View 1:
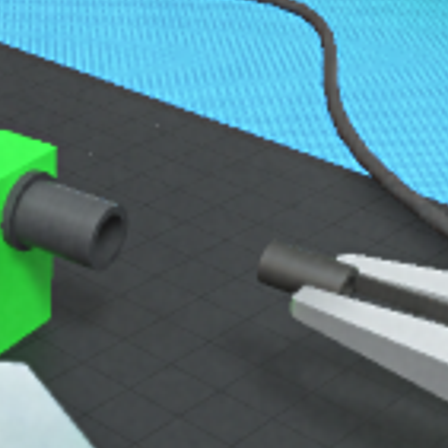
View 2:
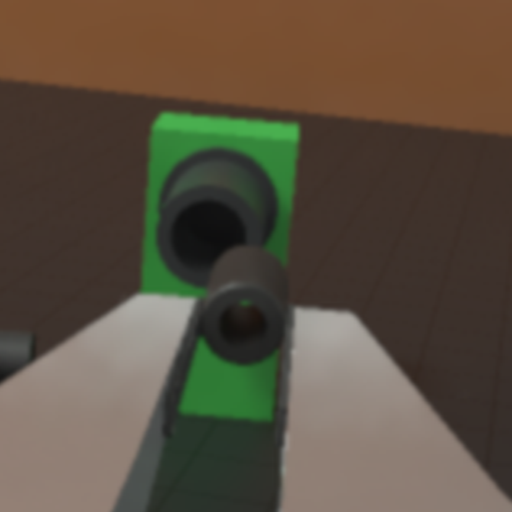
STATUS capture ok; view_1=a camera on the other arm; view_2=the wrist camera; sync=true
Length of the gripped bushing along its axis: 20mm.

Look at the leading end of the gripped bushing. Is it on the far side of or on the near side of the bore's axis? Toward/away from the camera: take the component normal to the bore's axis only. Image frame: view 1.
far side
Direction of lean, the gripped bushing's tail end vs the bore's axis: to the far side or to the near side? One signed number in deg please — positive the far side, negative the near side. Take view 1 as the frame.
0
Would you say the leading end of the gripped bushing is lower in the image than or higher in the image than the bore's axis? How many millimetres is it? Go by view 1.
7.0 mm higher
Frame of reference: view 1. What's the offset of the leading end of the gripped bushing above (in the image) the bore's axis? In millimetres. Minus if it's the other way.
+7.0
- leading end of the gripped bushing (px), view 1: (268, 261)
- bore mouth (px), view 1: (108, 238)
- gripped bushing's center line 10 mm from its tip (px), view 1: (308, 275)
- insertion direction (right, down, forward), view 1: [-0.77, -0.35, 0.54]
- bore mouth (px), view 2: (208, 237)
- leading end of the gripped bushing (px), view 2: (249, 283)
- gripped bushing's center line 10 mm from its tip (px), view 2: (246, 303)
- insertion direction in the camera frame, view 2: [0.04, -0.27, 0.96]
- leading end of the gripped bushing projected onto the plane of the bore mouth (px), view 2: (260, 222)
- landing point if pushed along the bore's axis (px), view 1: (127, 214)
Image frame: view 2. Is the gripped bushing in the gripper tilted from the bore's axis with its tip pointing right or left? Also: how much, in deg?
0°
